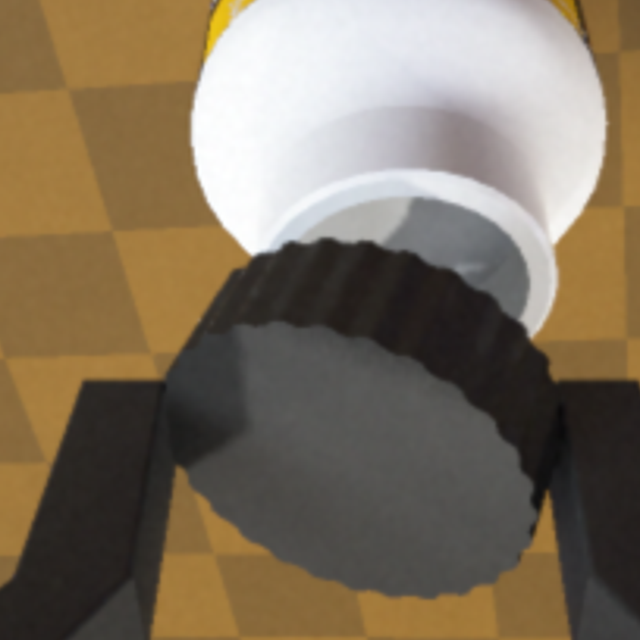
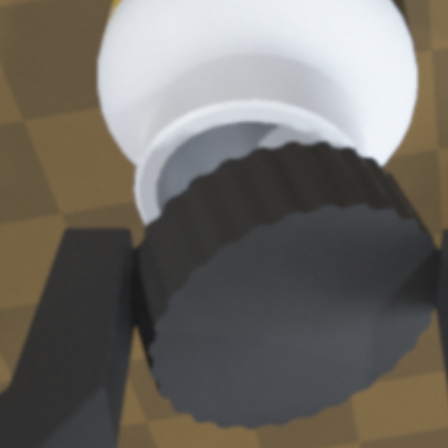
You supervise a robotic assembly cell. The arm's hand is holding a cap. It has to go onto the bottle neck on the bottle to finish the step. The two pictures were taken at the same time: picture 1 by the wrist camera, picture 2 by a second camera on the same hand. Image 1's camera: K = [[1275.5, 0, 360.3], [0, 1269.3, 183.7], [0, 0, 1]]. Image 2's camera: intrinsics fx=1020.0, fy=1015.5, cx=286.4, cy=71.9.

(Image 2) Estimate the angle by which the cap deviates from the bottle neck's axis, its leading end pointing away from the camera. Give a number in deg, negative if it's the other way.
0
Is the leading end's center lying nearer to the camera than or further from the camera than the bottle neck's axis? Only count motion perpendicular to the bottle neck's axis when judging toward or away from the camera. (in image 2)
nearer
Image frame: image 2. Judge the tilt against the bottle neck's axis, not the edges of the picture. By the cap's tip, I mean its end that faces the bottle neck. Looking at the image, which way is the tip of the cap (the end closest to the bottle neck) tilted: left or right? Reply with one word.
left
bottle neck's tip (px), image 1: (404, 291)
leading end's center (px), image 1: (380, 382)
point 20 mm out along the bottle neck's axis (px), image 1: (409, 429)
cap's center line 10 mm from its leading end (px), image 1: (348, 453)
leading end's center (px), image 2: (271, 256)
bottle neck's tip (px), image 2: (253, 197)
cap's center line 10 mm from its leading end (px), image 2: (296, 310)
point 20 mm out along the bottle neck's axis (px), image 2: (248, 300)
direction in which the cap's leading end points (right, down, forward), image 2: [-0.33, -0.55, 0.77]
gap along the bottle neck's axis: 12.9 mm
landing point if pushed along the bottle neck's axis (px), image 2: (272, 193)
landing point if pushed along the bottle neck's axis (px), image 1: (379, 297)
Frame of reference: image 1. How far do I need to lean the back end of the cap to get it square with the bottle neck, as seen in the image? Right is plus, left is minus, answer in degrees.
19°
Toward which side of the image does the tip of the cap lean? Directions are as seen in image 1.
Right
